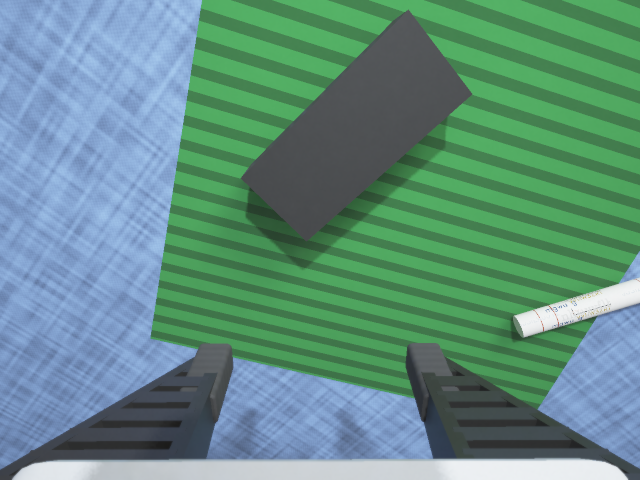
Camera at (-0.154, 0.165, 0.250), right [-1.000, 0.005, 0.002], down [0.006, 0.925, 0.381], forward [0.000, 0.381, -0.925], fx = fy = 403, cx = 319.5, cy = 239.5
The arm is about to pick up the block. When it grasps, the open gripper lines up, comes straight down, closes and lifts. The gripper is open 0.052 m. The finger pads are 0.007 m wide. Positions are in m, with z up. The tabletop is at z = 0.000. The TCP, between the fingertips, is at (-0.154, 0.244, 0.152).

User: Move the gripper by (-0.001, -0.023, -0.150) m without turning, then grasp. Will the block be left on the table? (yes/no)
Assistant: yes

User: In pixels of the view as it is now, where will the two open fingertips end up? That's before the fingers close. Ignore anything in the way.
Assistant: (278, 169) and (361, 169)

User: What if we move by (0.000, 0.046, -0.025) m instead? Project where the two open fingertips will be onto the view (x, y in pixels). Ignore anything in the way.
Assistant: (255, 409) and (384, 408)

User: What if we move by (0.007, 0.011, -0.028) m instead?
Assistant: (233, 330) and (371, 330)

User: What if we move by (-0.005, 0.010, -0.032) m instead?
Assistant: (264, 323) and (400, 323)
